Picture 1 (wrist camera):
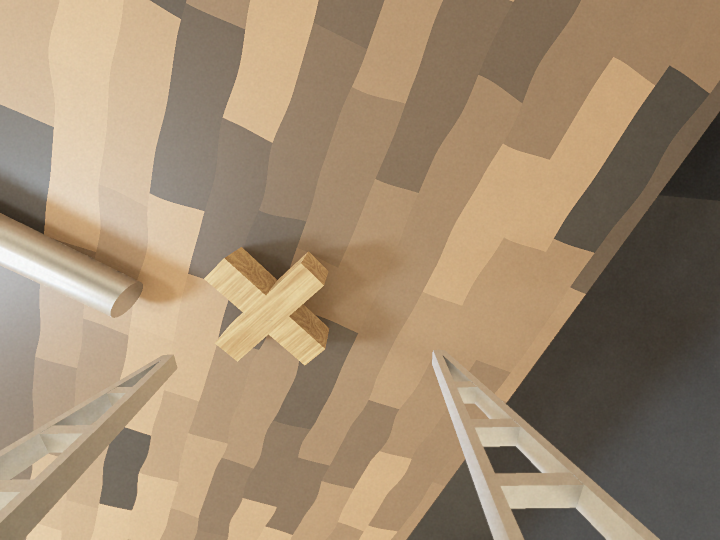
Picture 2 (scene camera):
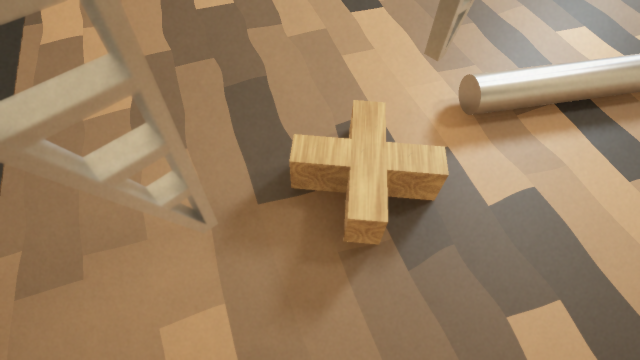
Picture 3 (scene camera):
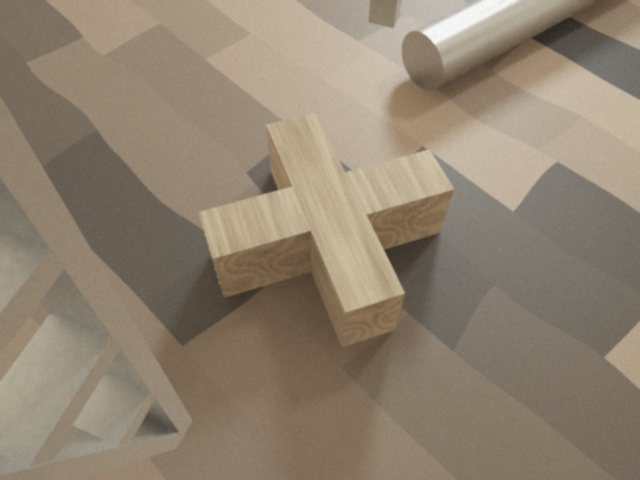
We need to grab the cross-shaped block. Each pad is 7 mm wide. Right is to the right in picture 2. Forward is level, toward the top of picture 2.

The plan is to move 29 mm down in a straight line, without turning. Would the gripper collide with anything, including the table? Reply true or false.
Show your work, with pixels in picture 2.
Path of the gripper's tip: (339, 123) to (334, 171)
Height above the table: 71 mm to 42 mm
Nothing is in the way.
Answer: false
